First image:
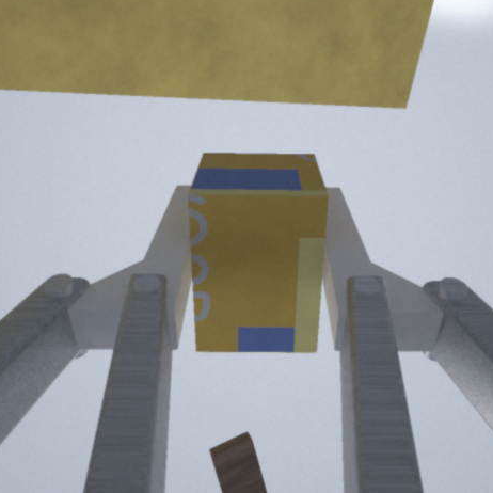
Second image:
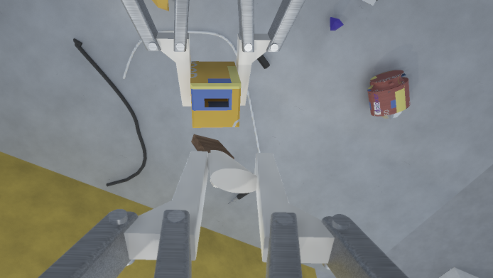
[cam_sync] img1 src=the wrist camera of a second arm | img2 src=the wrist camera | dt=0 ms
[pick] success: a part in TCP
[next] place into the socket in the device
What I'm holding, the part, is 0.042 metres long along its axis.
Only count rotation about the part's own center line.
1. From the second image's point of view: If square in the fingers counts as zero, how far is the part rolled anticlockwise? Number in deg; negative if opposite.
-19
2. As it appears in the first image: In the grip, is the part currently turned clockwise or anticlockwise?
anticlockwise
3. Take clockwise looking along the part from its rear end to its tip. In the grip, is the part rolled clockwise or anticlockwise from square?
clockwise
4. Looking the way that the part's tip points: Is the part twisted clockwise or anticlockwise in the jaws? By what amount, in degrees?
19 deg clockwise
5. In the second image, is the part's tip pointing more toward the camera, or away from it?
away
